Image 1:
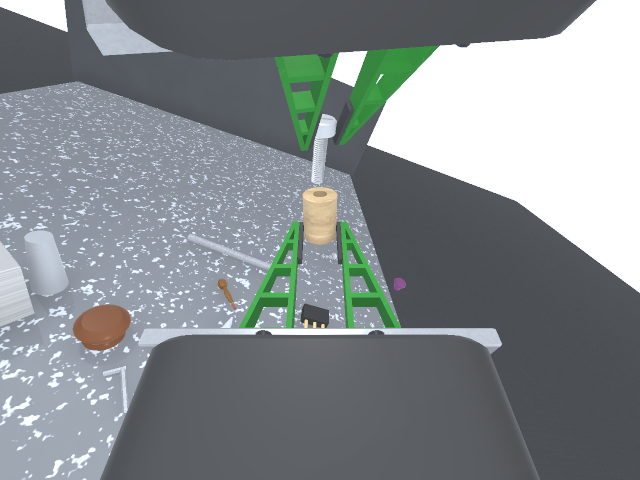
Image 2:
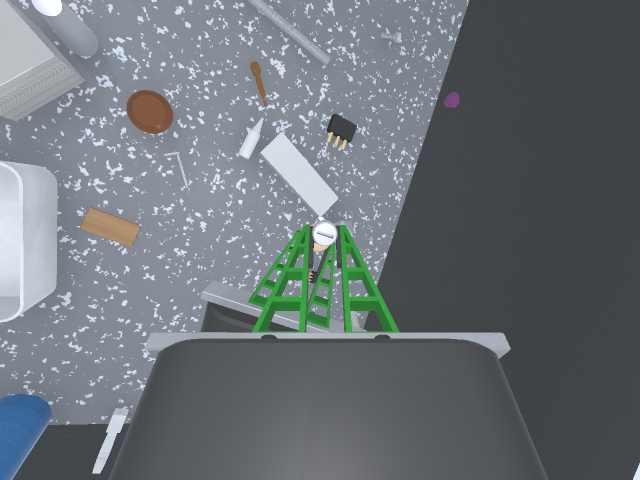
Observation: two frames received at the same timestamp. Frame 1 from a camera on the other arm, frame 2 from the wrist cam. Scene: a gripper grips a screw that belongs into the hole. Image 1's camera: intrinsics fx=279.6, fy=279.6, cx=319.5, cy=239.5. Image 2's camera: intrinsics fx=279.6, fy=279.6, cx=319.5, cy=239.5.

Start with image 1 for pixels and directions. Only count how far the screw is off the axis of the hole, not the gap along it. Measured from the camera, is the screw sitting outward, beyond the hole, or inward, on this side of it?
Outward

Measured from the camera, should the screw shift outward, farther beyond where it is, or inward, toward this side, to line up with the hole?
Inward

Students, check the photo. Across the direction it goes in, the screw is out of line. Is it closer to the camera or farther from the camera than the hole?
Farther

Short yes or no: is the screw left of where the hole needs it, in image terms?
Yes

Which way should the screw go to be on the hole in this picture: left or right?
right

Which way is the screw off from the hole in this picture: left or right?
left

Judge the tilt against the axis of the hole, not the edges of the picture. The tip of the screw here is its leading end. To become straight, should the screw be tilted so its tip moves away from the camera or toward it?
It should be tilted so its tip moves toward the camera.

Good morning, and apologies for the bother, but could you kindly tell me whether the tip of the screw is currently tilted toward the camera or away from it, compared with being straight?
Away

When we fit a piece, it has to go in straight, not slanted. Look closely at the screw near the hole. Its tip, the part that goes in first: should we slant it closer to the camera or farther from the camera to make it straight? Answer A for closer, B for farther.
A

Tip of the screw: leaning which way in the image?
Left
